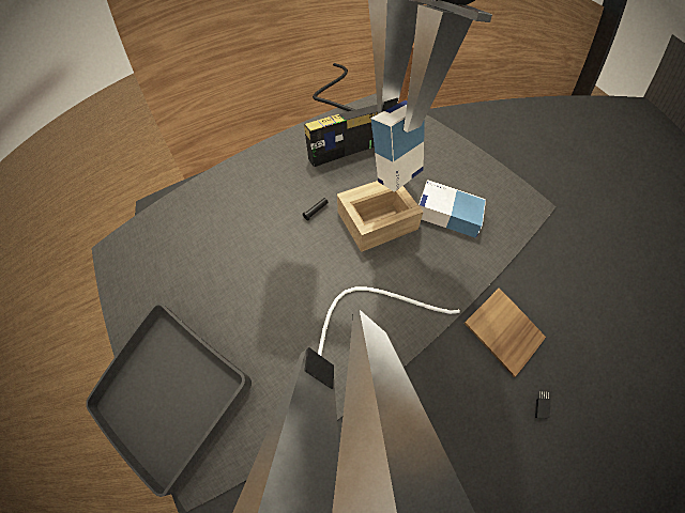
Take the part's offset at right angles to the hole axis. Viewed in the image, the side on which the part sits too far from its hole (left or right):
Right

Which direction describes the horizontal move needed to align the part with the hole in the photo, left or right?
Left

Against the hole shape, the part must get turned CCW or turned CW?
CW

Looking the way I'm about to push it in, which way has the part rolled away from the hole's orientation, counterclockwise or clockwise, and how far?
Counterclockwise, 16.8°.

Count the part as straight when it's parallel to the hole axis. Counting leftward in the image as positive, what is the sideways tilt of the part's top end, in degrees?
8.1°

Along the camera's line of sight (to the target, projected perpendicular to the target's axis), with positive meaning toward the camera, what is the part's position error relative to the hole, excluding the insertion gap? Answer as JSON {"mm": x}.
{"mm": -15}

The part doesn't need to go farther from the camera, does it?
No, it doesn't.

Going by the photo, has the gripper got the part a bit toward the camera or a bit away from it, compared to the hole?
A bit away from the camera, 15 mm.
